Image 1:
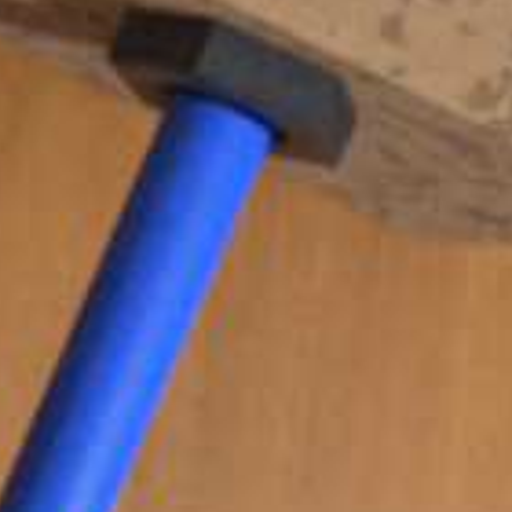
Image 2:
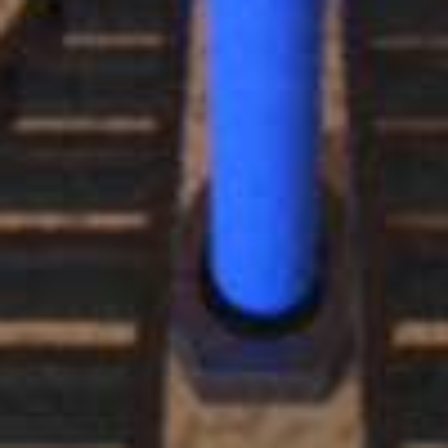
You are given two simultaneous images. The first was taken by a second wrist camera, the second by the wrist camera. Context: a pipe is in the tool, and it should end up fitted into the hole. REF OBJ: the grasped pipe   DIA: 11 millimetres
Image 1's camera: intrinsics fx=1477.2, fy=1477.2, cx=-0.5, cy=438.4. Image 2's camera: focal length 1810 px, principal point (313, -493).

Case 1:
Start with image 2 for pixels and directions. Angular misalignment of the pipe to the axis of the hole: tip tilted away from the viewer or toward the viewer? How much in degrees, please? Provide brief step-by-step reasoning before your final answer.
If it were straight, the pipe would be seen about 29° from end-on
It's seen about 29° from end-on
Its rear end leans 29 - 29 = 0°
So: 0°
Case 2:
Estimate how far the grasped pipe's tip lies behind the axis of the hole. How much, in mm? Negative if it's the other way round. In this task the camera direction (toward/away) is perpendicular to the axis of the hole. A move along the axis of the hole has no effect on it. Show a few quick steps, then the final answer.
Image 2: tip at (264, 261), hole at (265, 271)
Image 1: tip at (218, 118), hole at (222, 115)
Let g be the gap along the axis, d the offset away from image 2's camera, and s the offset to the right in image 2
s ≈ 0.0 mm
In image 2 it looks 1.0 mm out along the axis: 0.48 g + 0.88 d = 1.0
In image 1 it looks 0.4 mm out along the axis: 0.98 g + 0.2 d - 0.05 s = 0.4
Solving: g = 0.2 mm, d = 1.0 mm
So: 1.0
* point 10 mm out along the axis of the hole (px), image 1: (182, 207)
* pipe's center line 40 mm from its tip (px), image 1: (63, 481)
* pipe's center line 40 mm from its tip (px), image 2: (266, 37)
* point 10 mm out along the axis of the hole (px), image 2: (265, 220)
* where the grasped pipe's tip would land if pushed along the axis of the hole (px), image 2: (264, 262)
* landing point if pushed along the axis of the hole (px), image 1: (219, 117)
